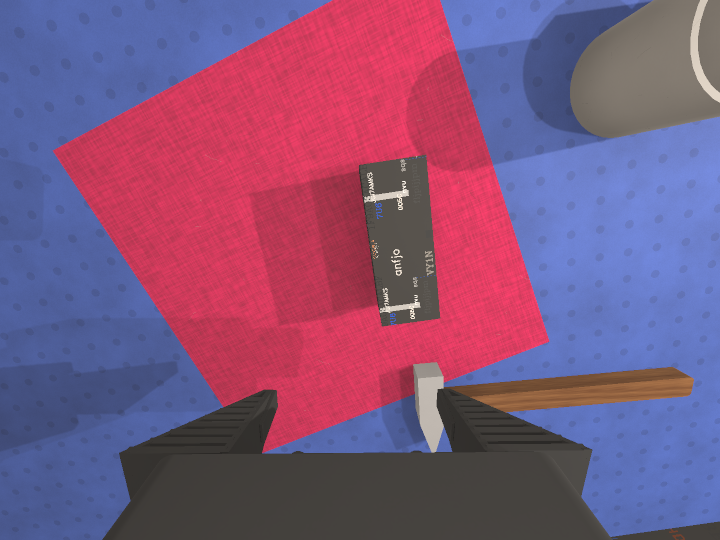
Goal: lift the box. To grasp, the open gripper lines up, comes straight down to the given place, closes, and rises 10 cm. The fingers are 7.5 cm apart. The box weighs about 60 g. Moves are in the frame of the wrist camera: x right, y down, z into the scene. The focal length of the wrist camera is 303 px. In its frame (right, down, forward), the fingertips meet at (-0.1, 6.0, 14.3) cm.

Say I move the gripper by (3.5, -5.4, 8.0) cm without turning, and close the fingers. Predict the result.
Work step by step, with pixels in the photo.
Open fingertips: (354, 278) and (456, 278)
Their height above the table: 3.4 cm
Way in: clear.
The fingers overlap it by 2.1 cm from their tips.
Width at the pads: 4.2 cm
Once gripped, the pads press on it about 10° from head-on.
Weight: about 60 g
Center of mass: (397, 240), 2.8 cm horizontally from the middle of where it's gripped
The pads can hold that.
Answer: It's held firmly, and lifts cleanly.

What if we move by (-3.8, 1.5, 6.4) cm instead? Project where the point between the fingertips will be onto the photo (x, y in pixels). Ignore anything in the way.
(302, 380)

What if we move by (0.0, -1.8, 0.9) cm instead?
(357, 354)
